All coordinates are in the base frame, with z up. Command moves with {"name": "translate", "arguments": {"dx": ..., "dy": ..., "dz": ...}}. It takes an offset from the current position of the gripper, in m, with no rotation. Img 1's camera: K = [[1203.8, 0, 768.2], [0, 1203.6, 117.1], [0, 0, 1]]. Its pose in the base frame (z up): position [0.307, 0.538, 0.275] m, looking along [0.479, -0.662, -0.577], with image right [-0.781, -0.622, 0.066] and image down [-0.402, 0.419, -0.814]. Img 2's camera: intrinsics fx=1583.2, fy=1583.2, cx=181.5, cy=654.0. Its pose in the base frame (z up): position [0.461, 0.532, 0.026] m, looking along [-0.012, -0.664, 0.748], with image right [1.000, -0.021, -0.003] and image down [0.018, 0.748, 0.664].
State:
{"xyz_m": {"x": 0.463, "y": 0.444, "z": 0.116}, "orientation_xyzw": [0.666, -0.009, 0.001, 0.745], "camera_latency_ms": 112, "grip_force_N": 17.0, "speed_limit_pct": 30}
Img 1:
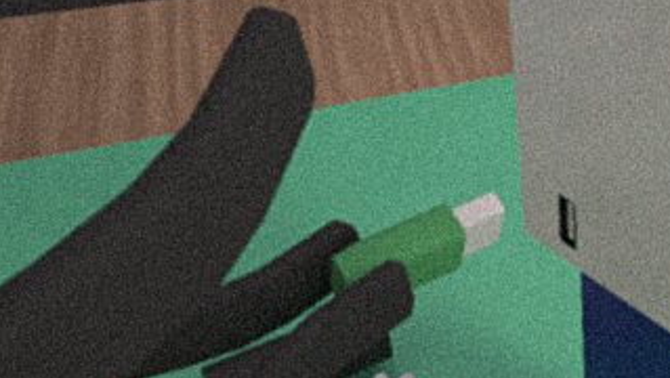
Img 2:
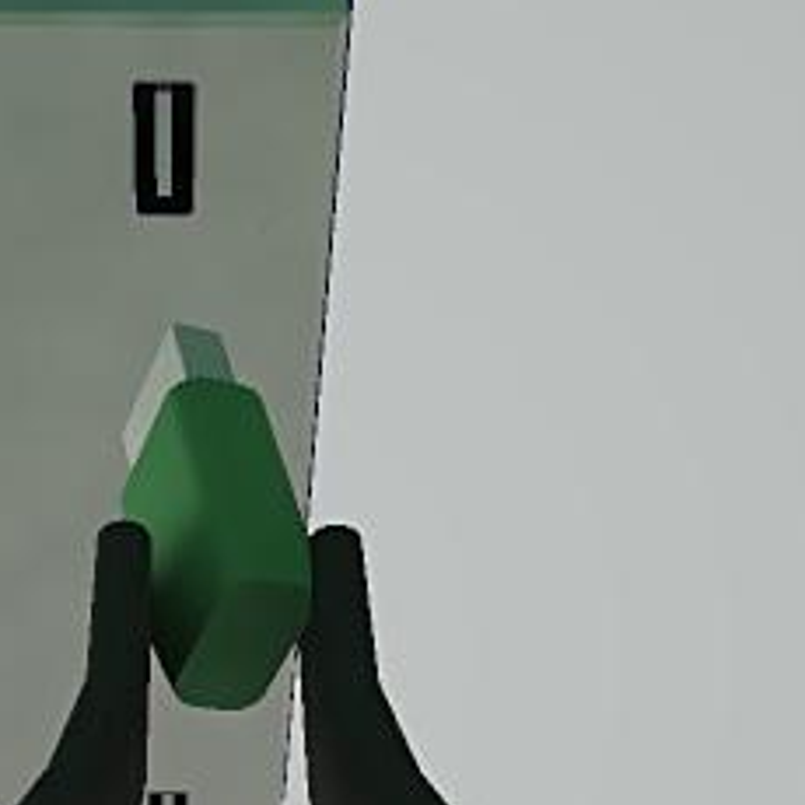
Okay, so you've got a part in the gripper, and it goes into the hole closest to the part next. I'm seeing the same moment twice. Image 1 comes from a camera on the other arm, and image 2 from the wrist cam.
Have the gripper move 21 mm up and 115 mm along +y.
{"name": "translate", "arguments": {"dx": 0.000, "dy": 0.115, "dz": 0.021}}
